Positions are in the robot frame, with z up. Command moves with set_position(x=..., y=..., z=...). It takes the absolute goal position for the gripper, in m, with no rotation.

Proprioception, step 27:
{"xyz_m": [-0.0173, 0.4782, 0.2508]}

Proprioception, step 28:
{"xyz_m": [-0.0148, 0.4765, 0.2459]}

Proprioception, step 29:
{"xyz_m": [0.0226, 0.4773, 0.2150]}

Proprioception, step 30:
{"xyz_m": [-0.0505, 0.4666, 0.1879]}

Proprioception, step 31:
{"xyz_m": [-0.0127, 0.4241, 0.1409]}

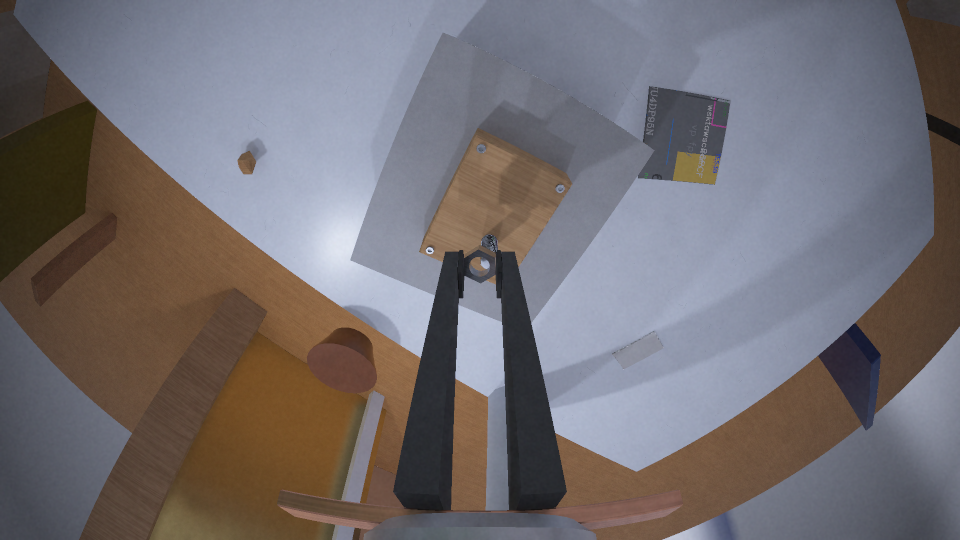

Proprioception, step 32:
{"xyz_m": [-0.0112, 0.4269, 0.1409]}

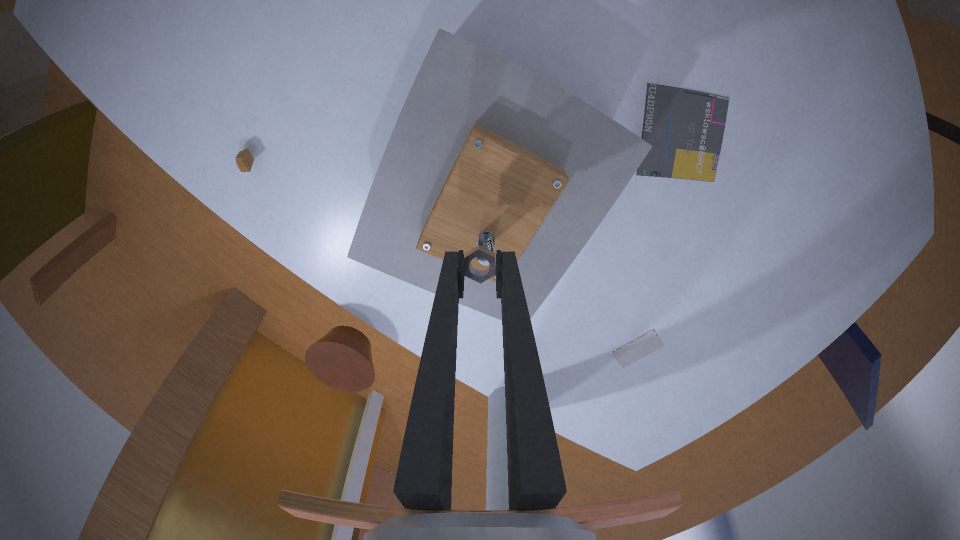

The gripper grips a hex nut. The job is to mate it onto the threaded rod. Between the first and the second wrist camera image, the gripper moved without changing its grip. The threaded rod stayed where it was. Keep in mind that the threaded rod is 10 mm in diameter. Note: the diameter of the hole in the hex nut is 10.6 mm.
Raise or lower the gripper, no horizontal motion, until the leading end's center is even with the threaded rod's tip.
set_position(x=-0.0112, y=0.4269, z=0.1361)
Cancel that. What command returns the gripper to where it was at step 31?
set_position(x=-0.0127, y=0.4241, z=0.1409)
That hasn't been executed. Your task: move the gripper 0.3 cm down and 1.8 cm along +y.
set_position(x=-0.0112, y=0.4449, z=0.1379)
